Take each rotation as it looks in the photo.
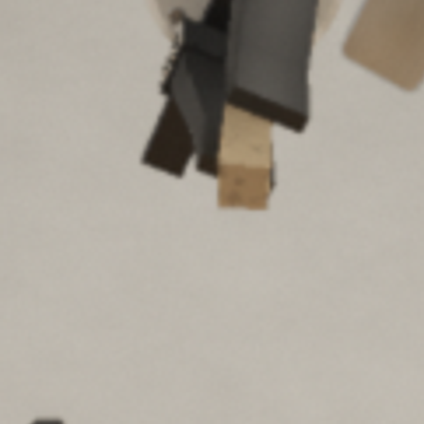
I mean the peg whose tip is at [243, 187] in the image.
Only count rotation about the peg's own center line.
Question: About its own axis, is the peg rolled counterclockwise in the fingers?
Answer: yes
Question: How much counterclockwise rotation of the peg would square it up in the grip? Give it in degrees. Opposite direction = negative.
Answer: -21.4
